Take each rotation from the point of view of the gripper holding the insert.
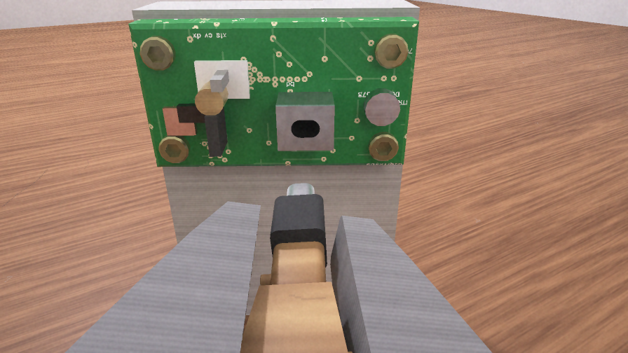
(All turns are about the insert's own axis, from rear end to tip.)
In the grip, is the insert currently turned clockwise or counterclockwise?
Counterclockwise
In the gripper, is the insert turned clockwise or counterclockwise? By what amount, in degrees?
Counterclockwise, 13 degrees
